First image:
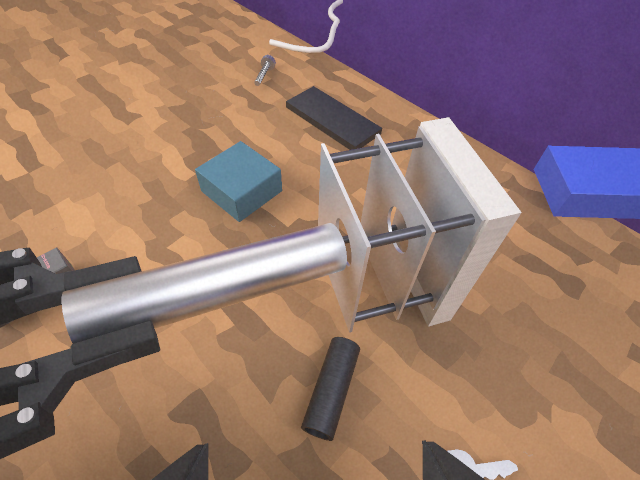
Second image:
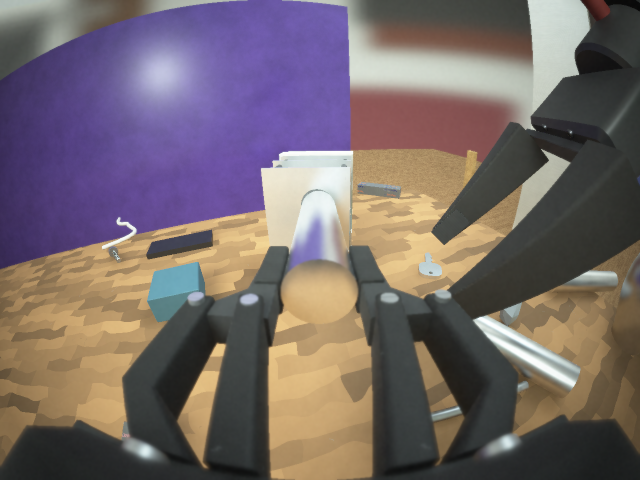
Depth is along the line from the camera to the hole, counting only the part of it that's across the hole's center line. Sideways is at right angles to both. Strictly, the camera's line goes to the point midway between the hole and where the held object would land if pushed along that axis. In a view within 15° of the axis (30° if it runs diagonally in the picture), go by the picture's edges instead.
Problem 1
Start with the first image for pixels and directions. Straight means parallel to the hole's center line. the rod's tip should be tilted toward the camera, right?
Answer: yes
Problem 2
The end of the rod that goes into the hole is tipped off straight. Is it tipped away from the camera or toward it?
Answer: away
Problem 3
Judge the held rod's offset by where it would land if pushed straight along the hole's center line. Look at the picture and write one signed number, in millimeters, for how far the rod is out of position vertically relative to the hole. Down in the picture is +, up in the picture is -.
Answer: +1.3 mm
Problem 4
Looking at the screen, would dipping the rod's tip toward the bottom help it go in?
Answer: Yes
